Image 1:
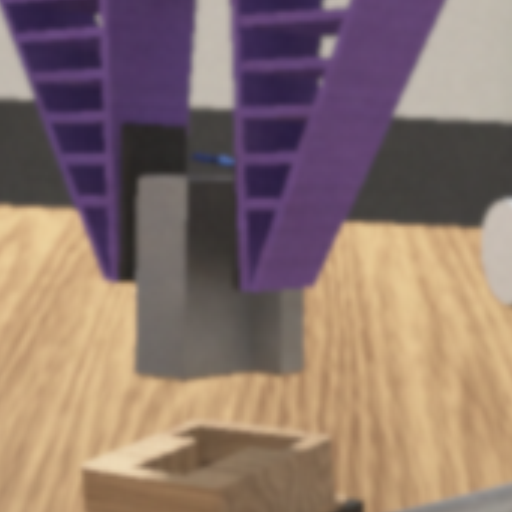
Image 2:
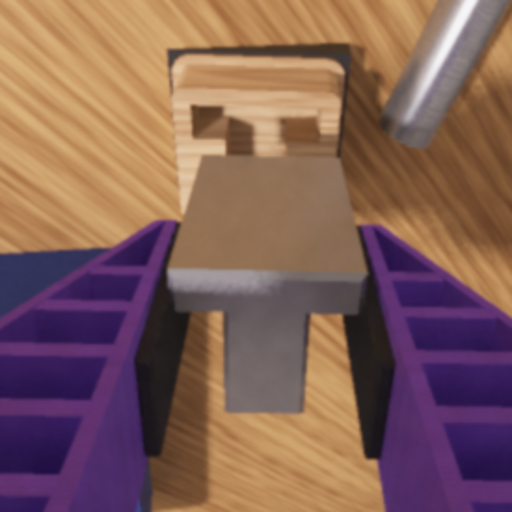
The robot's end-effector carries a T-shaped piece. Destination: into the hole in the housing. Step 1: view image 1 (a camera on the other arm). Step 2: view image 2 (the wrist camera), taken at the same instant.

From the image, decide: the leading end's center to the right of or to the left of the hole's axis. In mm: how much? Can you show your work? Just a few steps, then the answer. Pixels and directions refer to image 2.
Leading end at (269, 213), hole at (255, 161)
Gap along the axis ≈ 15.5 mm
Pushed straight in, it lands at (271, 169)
Its miss has a component of 15.8 px to the right
Scale that way ≈ 4.45 px/mm
Offset = 15.8 / 4.45 = 3.6 mm
=> 3.6 mm right
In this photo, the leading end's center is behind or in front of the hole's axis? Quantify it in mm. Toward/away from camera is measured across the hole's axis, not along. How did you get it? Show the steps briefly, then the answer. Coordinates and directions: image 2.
Image 2: leading end at (269, 213), hole at (255, 161)
Image 1: leading end at (205, 373), hole at (206, 450)
Let g be the gap along the axis, d the offset away from image 2's camera, and s the offset to the right in image 2
s ≈ 3.5 mm
In image 2 it looks 10.3 mm out along the axis: 0.57 g + 0.82 d - 0.02 s = 10.3
In image 1 it looks 13.9 mm out along the axis: 0.96 g - 0.19 d - 0.19 s = 13.9
Solving: g = 15.5 mm, d = 1.8 mm
=> 1.8 mm behind
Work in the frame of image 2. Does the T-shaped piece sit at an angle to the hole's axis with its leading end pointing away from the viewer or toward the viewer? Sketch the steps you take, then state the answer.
Leading end at (269, 213)
30 mm back along its center line: (266, 317)
If it were straight, that would be at (264, 338)
The difference has a component of 19.4 px toward the viewer
At about 4.3 px/mm, that's 19.4 / 4.3 = 4.5 mm
Its back end leans asin(4.5 / 30) = 9° that way, so its leading end points away from the viewer
=> Away
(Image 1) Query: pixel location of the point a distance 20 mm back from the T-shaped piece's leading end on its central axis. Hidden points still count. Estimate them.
(207, 266)
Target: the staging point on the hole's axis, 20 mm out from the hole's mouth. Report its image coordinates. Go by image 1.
(197, 346)
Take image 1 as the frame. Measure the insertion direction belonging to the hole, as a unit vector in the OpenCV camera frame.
[0.09, 1.00, 0.02]
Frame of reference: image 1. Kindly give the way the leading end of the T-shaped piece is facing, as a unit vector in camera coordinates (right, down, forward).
[-0.01, 1.00, -0.09]
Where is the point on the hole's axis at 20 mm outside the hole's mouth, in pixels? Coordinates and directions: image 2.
(250, 219)
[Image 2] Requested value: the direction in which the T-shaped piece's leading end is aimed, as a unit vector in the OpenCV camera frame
[-0.01, -0.41, 0.91]
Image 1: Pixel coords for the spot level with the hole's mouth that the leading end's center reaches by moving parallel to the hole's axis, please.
(213, 455)
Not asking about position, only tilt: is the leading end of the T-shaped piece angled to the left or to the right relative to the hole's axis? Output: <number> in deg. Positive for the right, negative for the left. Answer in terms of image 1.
-6
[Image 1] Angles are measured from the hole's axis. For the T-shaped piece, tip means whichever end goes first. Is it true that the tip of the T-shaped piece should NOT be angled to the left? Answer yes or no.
yes
